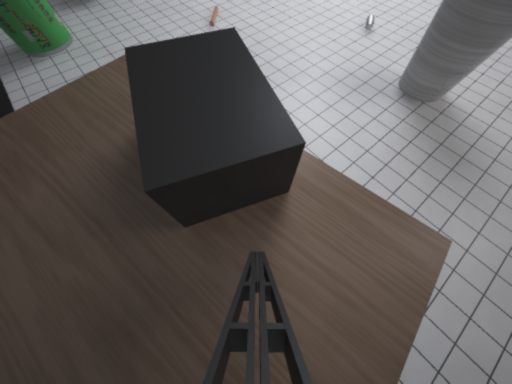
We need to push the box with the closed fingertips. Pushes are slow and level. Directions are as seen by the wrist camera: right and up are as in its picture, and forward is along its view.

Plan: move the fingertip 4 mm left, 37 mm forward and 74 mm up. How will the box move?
It slides, and turns counterclockwise by about 10° (seen from above).

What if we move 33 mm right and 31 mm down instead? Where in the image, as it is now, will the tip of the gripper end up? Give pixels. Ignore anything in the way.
(314, 309)

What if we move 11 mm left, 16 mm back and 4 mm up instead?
(235, 259)
